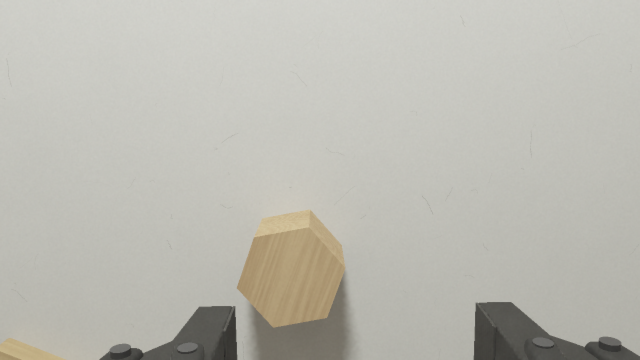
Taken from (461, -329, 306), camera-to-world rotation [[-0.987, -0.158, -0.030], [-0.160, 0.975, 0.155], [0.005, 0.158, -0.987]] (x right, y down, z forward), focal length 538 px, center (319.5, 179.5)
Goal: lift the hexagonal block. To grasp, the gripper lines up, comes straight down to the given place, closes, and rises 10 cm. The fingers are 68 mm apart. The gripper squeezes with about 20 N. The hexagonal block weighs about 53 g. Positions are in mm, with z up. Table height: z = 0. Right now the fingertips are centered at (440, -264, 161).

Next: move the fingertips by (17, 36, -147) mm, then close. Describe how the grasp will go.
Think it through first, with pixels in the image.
Open fingertips: (236, 274) and (356, 272)
Their height above the table: 14 mm
Way in: clear.
The fingers overlap it by 29 mm from their tips.
Width at the pads: 53 mm
Once gripped, the pads press on it about 10° from head-on.
Weight: about 53 g
Center of mass: (292, 265), 7 mm horizontally from the middle of where it's gripped
The pads can hold that.
Answer: It's held firmly, and lifts cleanly.

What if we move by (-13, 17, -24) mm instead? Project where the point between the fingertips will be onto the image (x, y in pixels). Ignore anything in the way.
(378, 354)

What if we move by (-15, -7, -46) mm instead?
(389, 265)
